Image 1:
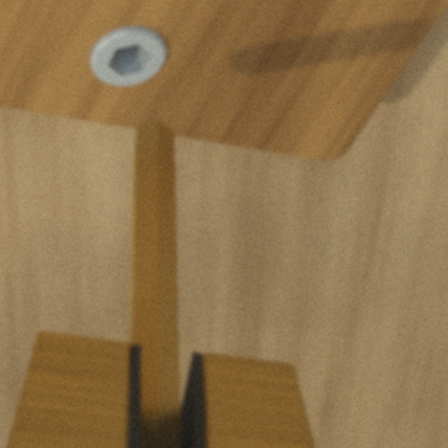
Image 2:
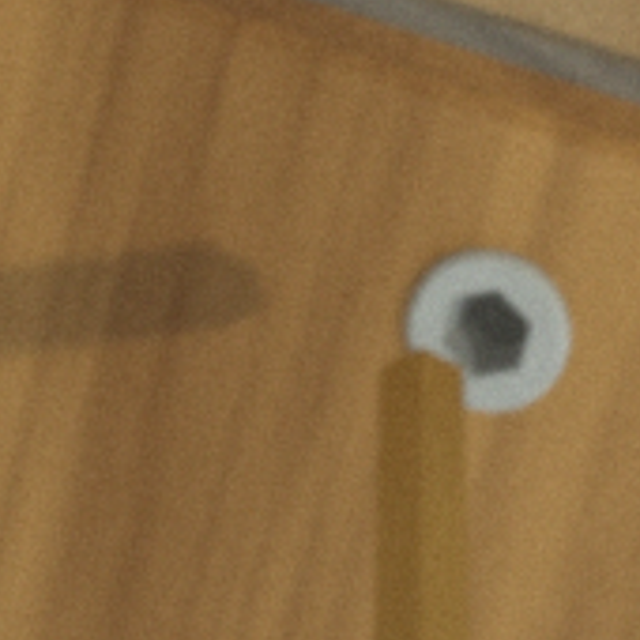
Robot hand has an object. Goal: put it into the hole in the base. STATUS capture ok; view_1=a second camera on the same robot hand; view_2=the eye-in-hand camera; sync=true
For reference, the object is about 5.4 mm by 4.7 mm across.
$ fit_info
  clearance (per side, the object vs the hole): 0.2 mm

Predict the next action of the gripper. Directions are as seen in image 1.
Tilt the object's rear end 8.2° to the right and 17.3° further from the camera, pivoting on its tip. Roll it 13.4° clockwise, as seen from its rear end. Move the object 0.9 mm nearer to the camera. Then slide it straight in.
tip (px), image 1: (154, 136)
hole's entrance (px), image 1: (129, 60)
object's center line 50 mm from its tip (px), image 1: (153, 418)
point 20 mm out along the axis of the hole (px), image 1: (160, 174)
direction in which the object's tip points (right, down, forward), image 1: [0.00, -0.41, 0.91]
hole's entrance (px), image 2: (485, 333)
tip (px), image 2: (421, 385)
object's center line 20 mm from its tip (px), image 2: (421, 587)
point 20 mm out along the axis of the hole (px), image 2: (403, 435)
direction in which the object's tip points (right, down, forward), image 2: [0.00, -0.41, 0.91]
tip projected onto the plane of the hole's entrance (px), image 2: (473, 322)
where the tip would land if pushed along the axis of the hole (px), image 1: (134, 63)
